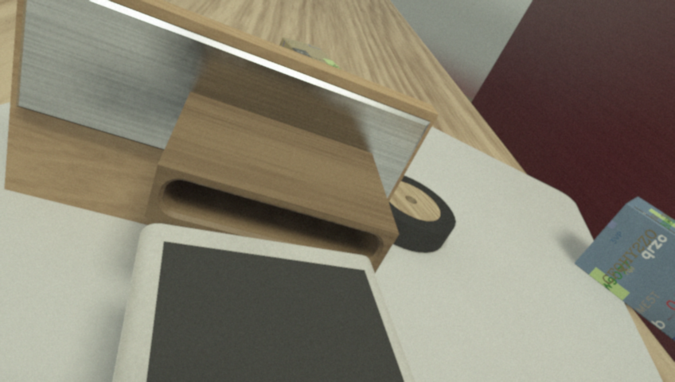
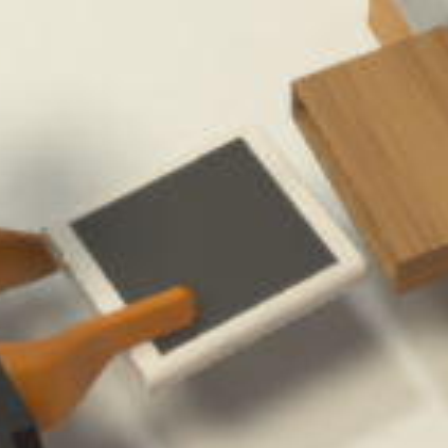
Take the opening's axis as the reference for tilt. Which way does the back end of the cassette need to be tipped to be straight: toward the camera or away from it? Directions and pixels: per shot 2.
The back end needs to be tipped away from the camera.
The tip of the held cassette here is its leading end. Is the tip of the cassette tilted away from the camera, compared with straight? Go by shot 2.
Yes
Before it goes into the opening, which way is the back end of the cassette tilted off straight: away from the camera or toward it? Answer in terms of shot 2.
The back end is tilted 4° toward the camera.
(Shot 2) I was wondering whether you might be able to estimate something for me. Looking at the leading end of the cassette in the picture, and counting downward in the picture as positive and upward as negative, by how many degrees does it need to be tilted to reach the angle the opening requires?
+6°
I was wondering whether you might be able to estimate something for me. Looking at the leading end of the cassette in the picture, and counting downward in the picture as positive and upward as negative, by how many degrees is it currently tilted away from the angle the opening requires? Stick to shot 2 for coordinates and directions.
-6°
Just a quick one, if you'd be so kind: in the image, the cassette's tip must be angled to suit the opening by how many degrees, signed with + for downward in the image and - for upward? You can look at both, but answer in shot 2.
+6°
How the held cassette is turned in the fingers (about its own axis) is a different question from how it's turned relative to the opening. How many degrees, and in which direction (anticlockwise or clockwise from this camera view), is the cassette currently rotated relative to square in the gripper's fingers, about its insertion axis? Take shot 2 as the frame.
25°, clockwise
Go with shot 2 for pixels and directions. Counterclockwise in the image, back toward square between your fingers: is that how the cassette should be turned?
Yes
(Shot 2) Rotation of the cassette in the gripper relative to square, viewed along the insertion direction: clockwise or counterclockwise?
Clockwise
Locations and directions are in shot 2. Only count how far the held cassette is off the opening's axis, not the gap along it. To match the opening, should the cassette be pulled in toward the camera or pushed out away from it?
Pulled in
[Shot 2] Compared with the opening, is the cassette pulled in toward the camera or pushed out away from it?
Pushed out
